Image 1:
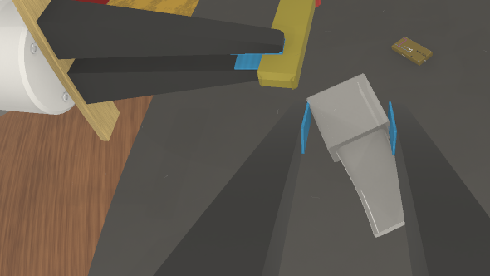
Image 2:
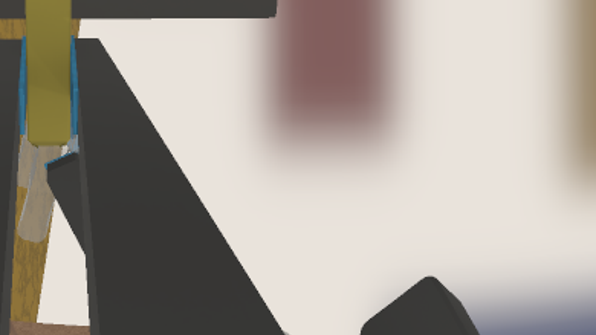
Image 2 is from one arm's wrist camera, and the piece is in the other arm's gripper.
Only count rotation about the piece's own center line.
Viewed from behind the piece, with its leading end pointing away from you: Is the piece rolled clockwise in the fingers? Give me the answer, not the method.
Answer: no
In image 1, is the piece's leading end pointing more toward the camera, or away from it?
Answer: away
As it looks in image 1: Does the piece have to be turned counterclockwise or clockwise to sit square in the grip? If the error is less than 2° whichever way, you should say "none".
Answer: clockwise
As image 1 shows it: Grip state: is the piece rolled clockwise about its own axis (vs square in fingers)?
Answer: no
